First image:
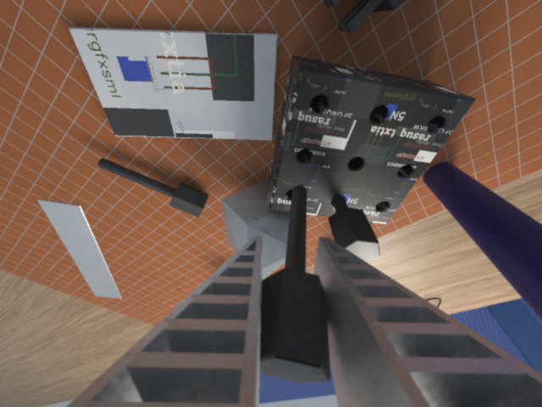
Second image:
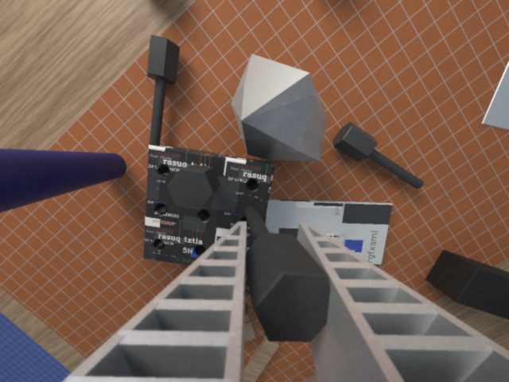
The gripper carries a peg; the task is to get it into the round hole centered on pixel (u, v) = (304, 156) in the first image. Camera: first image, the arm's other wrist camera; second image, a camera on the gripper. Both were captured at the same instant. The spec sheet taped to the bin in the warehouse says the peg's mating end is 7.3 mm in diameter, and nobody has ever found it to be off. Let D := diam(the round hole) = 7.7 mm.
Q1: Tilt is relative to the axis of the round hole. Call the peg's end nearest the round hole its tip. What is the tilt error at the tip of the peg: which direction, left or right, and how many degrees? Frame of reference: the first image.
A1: Right, 7.9°
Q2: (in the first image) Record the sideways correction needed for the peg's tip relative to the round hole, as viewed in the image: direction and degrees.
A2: Left, 7.9°
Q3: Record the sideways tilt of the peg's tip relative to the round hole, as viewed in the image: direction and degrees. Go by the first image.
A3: Right, 7.9°
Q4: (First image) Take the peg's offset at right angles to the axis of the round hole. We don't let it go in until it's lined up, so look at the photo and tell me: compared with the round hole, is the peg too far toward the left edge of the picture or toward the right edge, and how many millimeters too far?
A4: Toward the left edge, 5.9 mm
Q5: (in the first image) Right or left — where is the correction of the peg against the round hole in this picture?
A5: Right
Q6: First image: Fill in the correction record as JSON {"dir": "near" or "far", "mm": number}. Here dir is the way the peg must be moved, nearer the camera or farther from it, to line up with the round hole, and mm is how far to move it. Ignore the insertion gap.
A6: {"dir": "near", "mm": 9.9}
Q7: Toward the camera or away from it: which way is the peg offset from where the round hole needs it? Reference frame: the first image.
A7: Away
